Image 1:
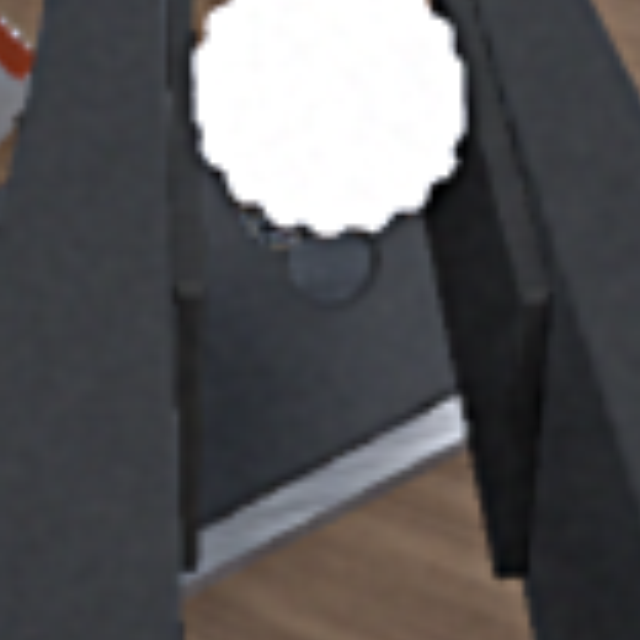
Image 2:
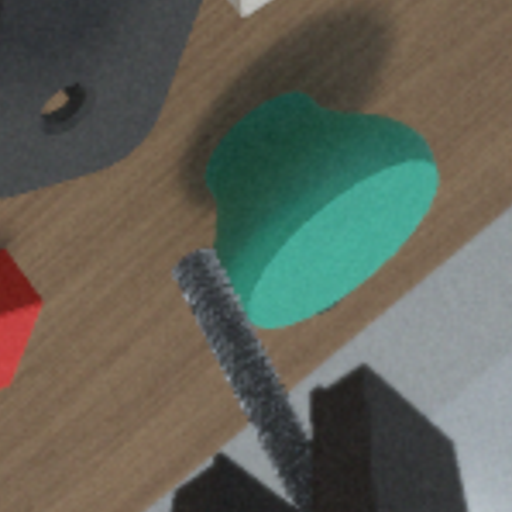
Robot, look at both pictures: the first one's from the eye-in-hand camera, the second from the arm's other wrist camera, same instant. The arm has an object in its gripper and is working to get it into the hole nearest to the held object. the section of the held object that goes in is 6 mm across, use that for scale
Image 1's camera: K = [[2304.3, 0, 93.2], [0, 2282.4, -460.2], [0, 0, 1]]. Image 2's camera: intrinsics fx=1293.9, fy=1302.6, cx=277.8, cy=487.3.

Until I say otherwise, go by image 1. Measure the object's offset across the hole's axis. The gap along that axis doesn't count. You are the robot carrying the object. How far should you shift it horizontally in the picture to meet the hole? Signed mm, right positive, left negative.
+0.9 mm

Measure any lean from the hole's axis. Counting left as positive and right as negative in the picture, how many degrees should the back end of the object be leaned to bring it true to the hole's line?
10.5°

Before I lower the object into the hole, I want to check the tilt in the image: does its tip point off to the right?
No

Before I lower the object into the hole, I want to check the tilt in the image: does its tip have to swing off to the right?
Yes
